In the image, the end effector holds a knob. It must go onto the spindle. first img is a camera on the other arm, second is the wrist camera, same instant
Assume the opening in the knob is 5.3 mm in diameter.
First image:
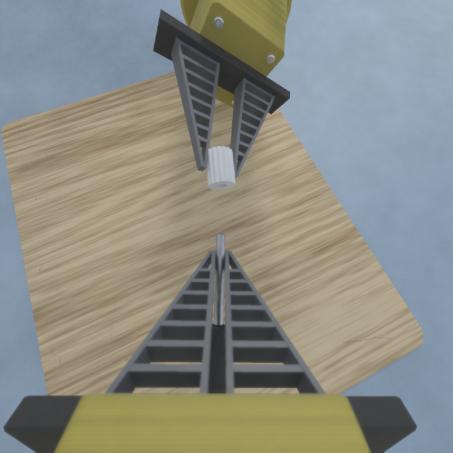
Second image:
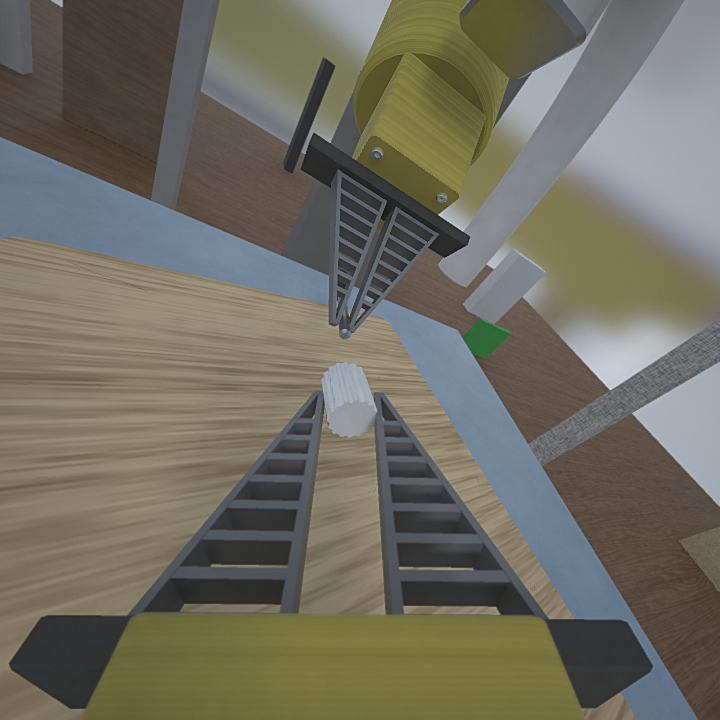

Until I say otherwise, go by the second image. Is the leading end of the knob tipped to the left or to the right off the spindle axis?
Left
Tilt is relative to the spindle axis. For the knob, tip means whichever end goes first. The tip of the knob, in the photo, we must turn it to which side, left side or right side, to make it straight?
right
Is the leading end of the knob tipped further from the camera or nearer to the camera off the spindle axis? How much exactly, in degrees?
2 deg nearer
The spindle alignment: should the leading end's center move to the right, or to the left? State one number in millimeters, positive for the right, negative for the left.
1.8
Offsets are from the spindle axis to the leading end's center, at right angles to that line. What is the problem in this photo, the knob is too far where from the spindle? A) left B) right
A
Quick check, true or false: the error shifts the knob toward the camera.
False
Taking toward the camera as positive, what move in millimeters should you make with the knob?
2.9 mm
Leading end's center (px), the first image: (221, 185)
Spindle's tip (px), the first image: (220, 233)
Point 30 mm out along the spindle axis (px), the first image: (222, 178)
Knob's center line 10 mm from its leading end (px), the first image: (220, 168)
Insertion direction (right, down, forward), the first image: [-0.02, 0.99, -0.15]
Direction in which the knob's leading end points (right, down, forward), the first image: [0.09, 0.99, -0.12]
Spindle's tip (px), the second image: (345, 335)
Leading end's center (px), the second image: (343, 380)
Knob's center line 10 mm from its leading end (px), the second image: (348, 398)
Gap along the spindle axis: 27.2 mm
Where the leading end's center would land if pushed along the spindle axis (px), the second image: (341, 341)
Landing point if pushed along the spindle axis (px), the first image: (220, 233)
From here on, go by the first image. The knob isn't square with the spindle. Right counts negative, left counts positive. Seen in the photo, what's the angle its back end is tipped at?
7°
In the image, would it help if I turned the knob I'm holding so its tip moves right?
No
